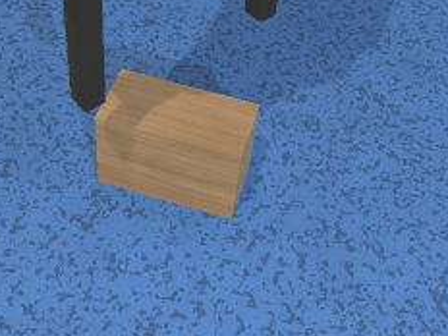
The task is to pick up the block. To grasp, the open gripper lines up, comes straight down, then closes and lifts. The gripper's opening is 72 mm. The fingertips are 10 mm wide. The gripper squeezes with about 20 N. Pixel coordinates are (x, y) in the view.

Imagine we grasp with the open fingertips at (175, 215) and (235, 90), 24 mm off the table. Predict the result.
It's held firmly, and lifts cleanly.
